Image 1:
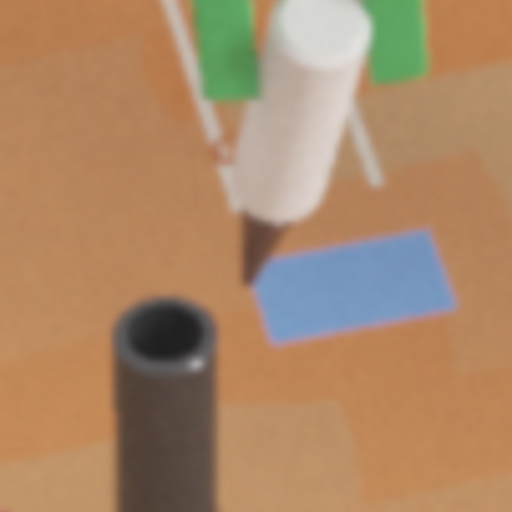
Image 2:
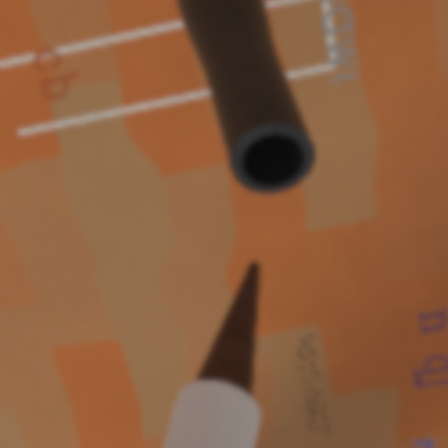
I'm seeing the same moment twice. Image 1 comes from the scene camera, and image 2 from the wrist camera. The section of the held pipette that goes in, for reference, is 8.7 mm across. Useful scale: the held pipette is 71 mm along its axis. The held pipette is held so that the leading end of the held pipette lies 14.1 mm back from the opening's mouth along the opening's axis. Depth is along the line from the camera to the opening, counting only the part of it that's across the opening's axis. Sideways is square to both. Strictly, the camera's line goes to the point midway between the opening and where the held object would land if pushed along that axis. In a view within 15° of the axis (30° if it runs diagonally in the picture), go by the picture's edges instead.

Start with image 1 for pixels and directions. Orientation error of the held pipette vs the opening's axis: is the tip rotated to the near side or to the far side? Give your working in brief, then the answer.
If it were straight, the held pipette would be seen about 43° from end-on
It's seen about 25° from end-on
Its rear end leans 43 - 25 = 18° to the near side, so its tip points to the far side
So: far side
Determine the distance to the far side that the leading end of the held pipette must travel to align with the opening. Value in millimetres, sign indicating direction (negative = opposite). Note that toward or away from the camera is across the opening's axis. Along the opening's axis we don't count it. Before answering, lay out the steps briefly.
Image 1: tip at (248, 280), opening at (165, 333)
Image 2: tip at (255, 265), opening at (272, 160)
Let g be the gap along the axis, d the offset away from image 1's camera, and s the offset to the right in image 1
s ≈ 10.4 mm
In image 1 it looks 6.2 mm out along the axis: 0.67 g + 0.74 d - 0.01 s = 6.2
In image 2 it looks -7.5 mm across the axis (right is positive): 0.94 d - 0.35 s = -7.5
Solving: g = 13.9 mm, d = -4.1 mm
So: 4.1
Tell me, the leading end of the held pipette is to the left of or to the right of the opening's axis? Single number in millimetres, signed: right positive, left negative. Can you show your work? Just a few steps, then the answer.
Tip at (248, 280), opening at (165, 333)
Gap along the axis ≈ 14.1 mm
Pushed straight in, it lands at (248, 356)
Its miss has a component of 82.9 px right
Scale that way ≈ 7.97 px/mm
Offset = 82.9 / 7.97 = 10.4 mm
So: 10.4
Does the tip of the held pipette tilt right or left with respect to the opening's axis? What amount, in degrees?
left, 6 degrees
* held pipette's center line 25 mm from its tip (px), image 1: (272, 195)
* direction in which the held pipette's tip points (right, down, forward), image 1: [-0.22, 0.54, 0.81]
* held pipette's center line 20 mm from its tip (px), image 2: (231, 359)
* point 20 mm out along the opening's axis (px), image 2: (297, 233)
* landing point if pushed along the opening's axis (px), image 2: (241, 213)
